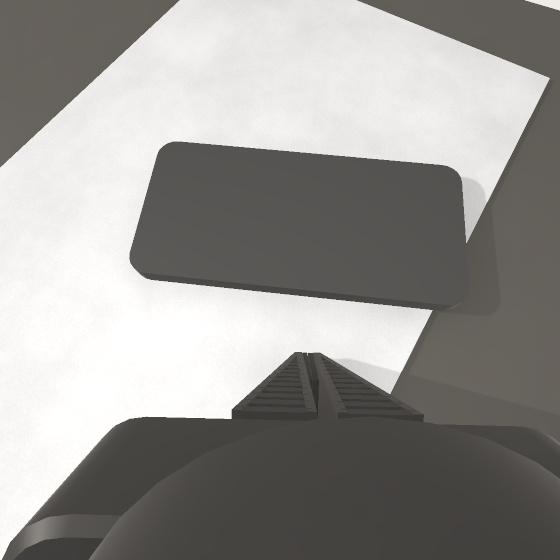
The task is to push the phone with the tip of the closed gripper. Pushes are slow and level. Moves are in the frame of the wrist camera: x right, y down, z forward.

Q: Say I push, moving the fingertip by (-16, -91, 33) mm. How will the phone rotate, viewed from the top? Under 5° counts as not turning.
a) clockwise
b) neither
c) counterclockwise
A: a
